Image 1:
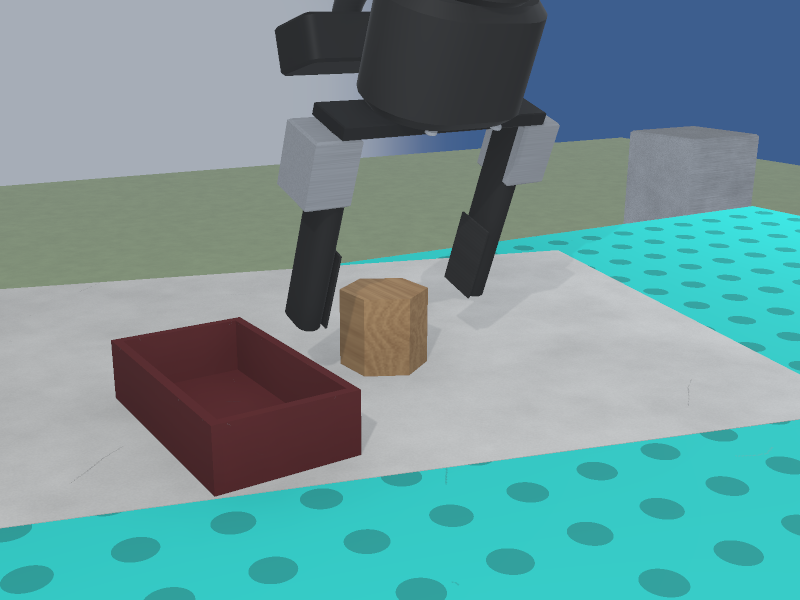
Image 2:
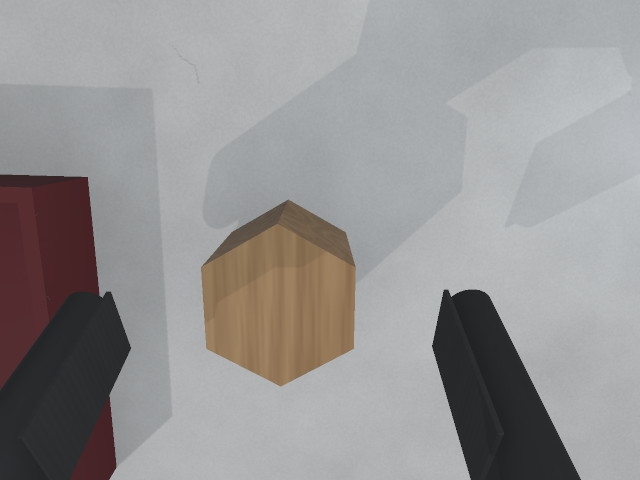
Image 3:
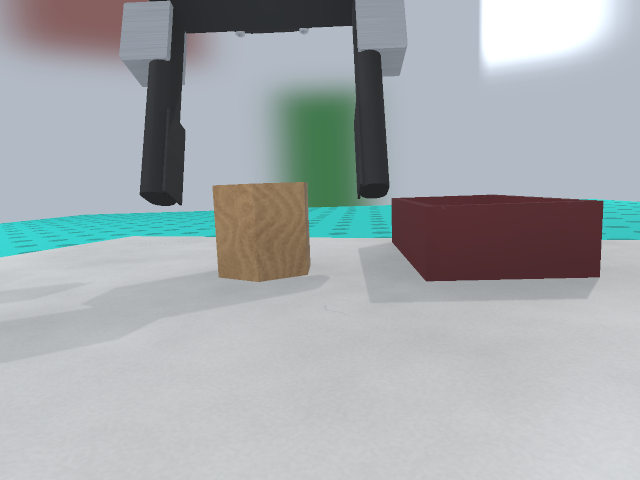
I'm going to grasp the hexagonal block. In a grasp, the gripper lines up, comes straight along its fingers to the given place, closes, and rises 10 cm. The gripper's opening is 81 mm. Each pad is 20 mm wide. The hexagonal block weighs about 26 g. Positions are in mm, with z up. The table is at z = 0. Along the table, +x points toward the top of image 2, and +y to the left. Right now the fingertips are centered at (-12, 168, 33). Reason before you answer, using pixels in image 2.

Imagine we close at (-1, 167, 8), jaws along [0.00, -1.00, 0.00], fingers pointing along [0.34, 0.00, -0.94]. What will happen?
Open fingertips: (158, 254) and (423, 253)
Their height above the table: 8 mm
Way in: clear.
The fingers overlap it by 35 mm from their tips.
Width at the pads: 36 mm
Once gripped, the pads press on it head-on.
Weight: about 26 g
Center of mass: (285, 283)
The pads can hold that.
Answer: It's held firmly, and lifts cleanly.
